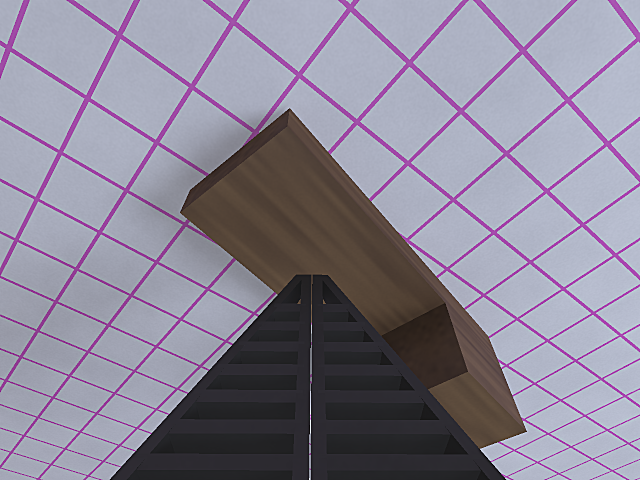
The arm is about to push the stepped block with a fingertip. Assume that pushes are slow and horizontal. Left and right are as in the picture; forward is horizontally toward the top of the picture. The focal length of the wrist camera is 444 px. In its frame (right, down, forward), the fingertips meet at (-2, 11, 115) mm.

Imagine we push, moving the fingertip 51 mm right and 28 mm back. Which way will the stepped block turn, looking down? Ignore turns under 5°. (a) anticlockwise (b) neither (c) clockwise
c

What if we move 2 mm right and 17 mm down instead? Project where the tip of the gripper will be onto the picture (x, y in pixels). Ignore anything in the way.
(317, 243)
